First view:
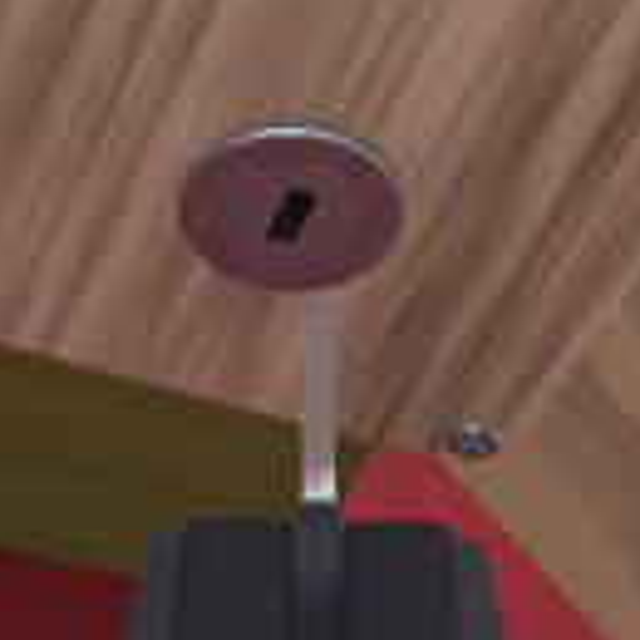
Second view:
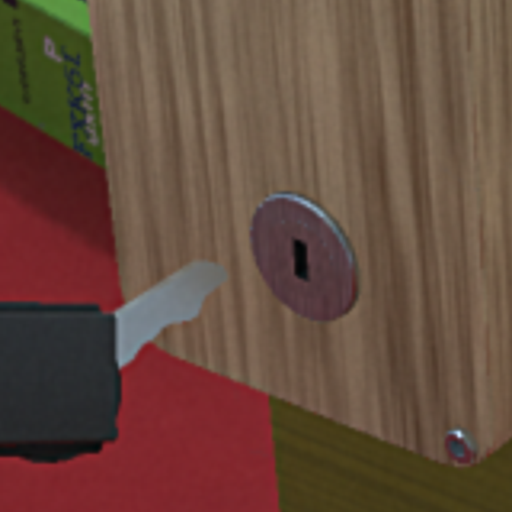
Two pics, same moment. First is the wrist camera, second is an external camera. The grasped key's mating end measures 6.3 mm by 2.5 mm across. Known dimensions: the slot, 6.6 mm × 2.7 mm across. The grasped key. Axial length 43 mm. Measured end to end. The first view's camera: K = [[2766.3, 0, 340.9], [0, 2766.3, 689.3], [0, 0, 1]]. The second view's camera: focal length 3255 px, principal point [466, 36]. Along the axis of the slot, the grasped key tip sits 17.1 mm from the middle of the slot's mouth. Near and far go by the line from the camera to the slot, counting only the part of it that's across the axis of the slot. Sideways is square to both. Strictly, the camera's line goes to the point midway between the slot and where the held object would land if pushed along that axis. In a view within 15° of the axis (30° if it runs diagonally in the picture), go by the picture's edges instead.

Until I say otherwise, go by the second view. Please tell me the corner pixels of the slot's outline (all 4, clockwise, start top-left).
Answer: [291, 237], [306, 242], [309, 282], [295, 276]
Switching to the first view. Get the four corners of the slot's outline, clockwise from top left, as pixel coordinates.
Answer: [290, 186], [319, 195], [292, 244], [263, 236]
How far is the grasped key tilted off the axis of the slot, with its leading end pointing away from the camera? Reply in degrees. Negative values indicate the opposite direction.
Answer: 0.0
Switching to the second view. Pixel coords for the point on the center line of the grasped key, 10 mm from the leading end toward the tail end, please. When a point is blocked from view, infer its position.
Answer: [172, 304]
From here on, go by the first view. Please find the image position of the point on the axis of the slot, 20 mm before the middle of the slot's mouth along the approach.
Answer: [287, 387]
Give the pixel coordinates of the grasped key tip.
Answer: [320, 313]
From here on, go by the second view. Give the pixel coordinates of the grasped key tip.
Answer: [220, 272]
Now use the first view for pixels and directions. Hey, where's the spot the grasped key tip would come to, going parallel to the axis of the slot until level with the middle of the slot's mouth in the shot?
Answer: [322, 166]
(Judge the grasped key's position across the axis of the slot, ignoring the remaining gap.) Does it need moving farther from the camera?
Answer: Yes.
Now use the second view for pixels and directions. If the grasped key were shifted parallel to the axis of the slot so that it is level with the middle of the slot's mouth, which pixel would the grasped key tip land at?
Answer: [299, 220]
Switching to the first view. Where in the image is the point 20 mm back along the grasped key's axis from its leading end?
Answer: [318, 501]
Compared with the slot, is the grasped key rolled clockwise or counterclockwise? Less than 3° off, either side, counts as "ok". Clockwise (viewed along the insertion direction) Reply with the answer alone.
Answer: counterclockwise
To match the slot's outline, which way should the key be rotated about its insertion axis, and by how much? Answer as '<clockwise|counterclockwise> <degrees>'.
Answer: clockwise 21.0
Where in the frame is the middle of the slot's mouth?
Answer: [291, 216]
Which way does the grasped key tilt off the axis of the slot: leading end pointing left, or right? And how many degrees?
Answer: 0.0°
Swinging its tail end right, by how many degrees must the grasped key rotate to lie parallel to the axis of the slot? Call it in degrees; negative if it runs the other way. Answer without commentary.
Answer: 0.0
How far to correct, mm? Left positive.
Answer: 3 mm
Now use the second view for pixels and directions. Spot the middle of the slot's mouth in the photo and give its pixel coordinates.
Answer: [300, 259]
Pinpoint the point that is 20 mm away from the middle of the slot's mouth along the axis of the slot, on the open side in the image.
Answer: [208, 321]
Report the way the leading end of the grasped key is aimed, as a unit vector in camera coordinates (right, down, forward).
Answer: [0.61, -0.38, 0.69]
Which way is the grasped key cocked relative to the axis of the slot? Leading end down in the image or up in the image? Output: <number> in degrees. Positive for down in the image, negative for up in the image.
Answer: 0.0
